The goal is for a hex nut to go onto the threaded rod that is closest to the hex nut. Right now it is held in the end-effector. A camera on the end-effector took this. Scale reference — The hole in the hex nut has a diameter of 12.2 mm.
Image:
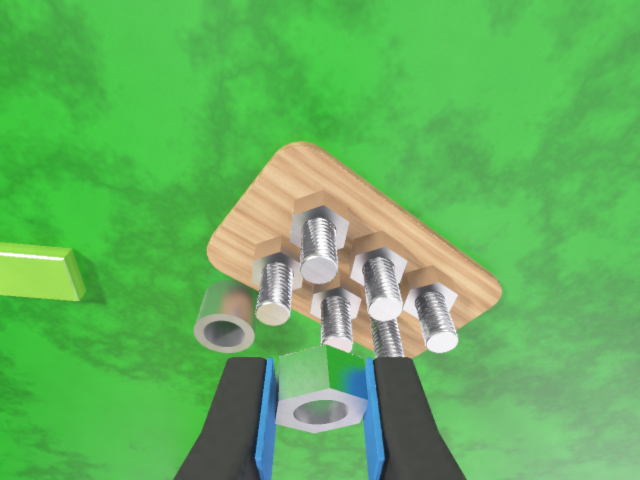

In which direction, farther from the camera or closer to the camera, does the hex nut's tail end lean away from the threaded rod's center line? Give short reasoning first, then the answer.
If it were straight, the hex nut would be seen about 56° from end-on
It's seen about 61° from end-on
Its tail end leans 61 - 56 = 5° farther from the camera, so its leading end points closer to the camera
So: farther
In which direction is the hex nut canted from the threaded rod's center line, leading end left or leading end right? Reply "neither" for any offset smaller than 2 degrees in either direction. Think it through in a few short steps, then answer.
Leading end at [318, 369]
10 mm back along its center line: [321, 411]
If it were straight, that would be at [318, 409]
The difference has a component of 3.1 px right
At about 4.65 px/mm, that's 3.1 / 4.65 = 0.7 mm
Its tail end leans asin(0.7 / 10) = 4° that way, so its leading end points left
So: left
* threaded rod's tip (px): [318, 270]
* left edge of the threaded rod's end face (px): [299, 270]
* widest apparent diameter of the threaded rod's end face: 38 px
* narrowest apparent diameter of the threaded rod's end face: 28 px
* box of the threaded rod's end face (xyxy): [299, 256, 337, 284]
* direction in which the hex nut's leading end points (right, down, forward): [-0.07, -0.68, 0.73]
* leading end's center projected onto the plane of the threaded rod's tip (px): [318, 270]
